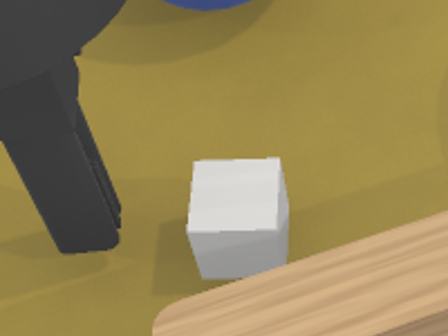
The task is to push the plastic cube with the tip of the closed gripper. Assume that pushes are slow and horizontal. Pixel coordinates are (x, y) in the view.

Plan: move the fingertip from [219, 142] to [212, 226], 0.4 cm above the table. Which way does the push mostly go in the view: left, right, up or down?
down

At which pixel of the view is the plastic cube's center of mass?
[240, 219]

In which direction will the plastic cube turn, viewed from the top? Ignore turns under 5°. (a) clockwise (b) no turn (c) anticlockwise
c
